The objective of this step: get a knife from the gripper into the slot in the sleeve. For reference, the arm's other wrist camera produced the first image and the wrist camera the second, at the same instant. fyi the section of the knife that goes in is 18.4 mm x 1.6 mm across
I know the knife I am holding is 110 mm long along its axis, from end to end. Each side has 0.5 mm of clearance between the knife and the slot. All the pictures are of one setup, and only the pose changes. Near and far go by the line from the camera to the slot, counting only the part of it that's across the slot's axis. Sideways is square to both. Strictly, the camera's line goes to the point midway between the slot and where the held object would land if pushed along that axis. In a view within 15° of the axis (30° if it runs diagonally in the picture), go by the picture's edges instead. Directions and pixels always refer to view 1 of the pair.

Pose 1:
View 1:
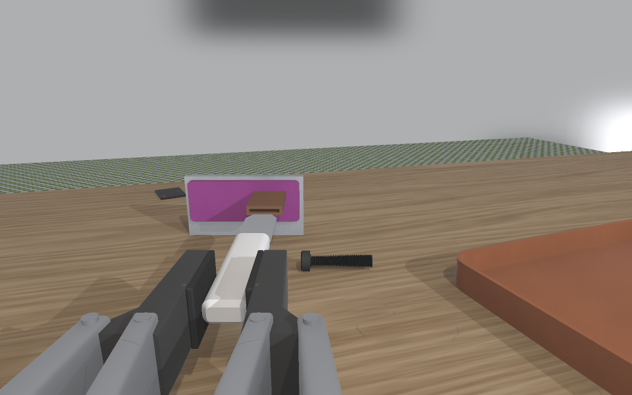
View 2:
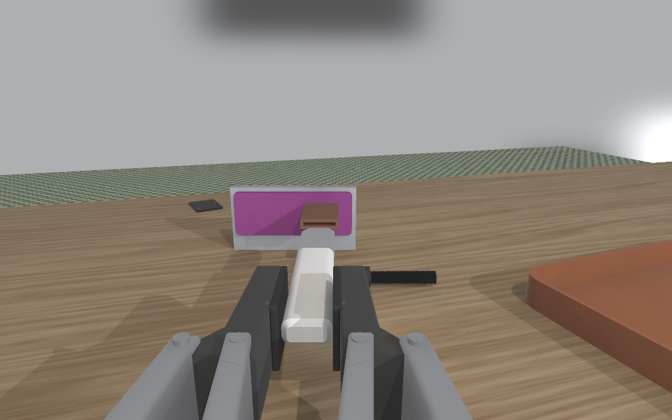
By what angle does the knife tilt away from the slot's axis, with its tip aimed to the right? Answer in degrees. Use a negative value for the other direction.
0

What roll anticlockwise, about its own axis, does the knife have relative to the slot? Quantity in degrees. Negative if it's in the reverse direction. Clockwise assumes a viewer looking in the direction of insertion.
0

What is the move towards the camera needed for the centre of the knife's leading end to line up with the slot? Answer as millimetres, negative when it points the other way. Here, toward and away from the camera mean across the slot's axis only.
0.0

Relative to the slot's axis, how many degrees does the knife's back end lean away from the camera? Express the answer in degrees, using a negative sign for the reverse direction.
0

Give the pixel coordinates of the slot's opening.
(264, 210)

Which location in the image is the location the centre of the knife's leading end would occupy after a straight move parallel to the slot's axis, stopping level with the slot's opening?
(264, 210)

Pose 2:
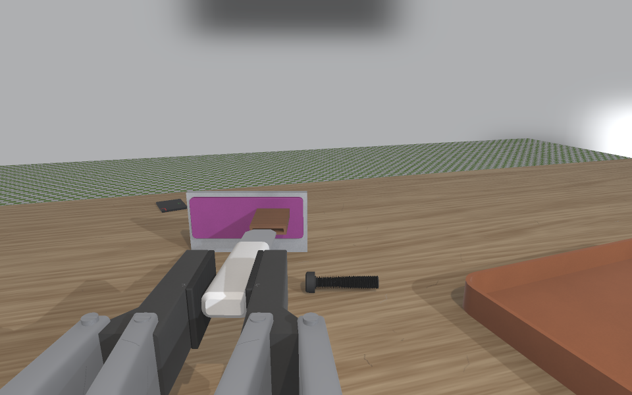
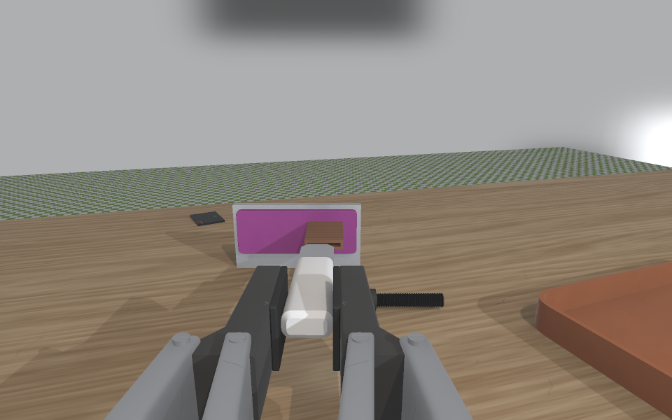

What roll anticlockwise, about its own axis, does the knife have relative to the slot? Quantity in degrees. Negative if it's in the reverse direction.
0

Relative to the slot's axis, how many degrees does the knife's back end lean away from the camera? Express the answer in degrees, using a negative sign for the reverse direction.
-6

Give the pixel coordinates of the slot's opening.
(268, 230)

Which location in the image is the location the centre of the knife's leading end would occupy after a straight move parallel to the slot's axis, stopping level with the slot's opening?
(262, 229)

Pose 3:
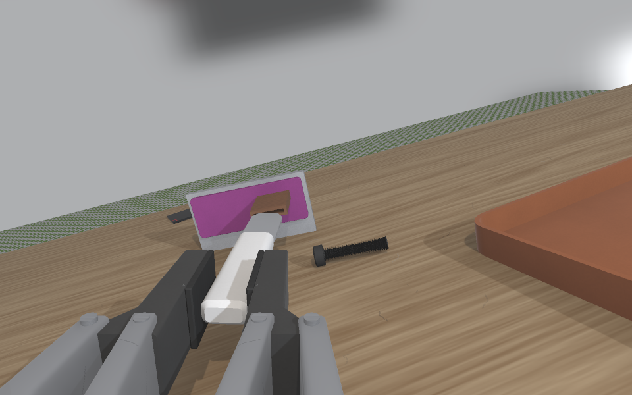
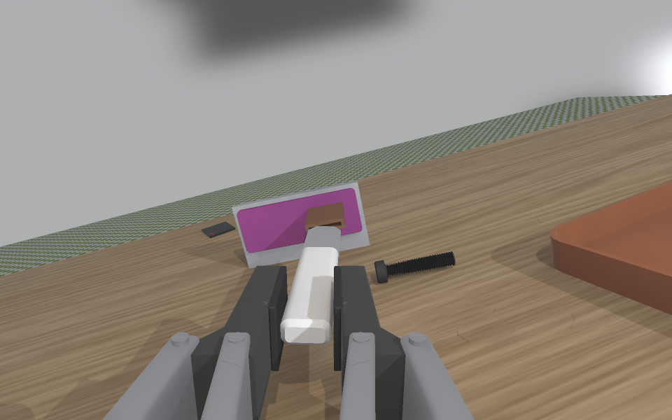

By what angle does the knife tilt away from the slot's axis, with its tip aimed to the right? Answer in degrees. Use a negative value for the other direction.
2

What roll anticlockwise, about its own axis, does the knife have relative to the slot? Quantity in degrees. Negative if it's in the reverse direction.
-12

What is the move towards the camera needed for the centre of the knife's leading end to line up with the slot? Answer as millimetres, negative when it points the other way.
-0.1

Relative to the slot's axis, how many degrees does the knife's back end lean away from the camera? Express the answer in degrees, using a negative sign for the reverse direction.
1

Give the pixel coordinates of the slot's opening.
(268, 213)

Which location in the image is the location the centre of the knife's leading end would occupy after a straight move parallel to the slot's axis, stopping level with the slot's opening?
(269, 213)

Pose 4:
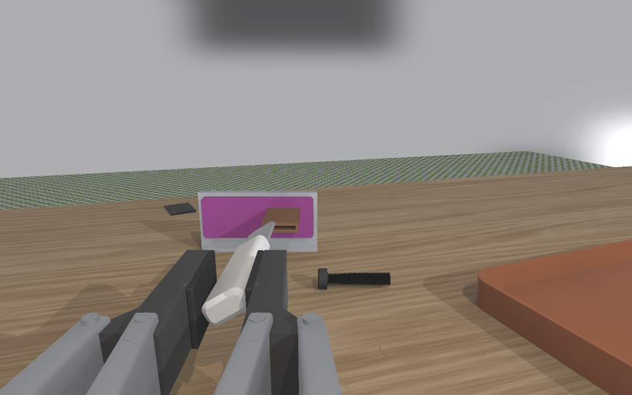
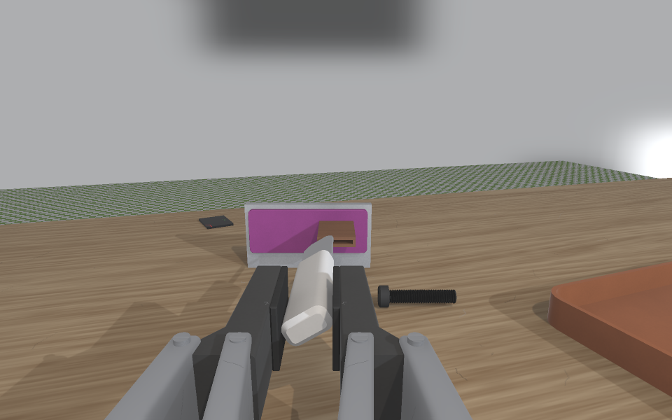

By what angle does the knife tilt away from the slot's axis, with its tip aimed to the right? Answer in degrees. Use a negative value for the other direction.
1

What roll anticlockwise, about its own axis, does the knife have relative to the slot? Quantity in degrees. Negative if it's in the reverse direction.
31

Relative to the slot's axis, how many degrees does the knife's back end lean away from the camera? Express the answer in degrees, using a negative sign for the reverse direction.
-3

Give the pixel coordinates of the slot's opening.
(280, 227)

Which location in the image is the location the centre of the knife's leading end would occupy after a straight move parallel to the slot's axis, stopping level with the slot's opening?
(263, 225)

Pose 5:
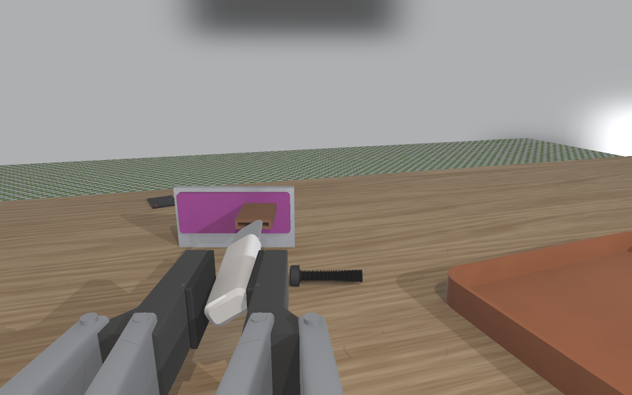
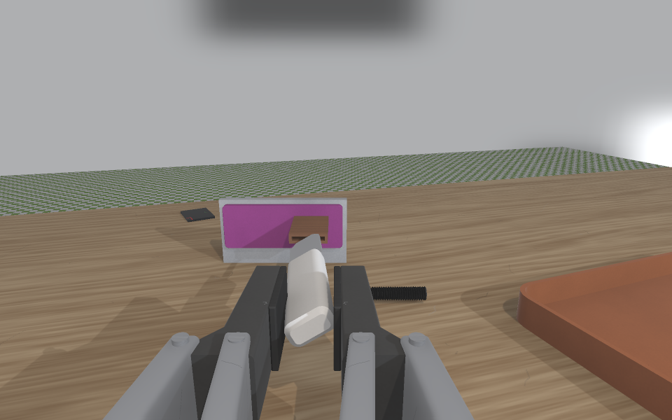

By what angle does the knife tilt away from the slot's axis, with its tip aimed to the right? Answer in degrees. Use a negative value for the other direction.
-3

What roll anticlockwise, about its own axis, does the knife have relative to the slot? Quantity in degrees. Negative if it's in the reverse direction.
29

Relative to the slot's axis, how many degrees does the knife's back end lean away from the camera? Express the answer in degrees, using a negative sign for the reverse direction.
-6

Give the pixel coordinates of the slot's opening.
(253, 224)

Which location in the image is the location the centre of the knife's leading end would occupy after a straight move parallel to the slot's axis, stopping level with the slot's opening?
(250, 223)
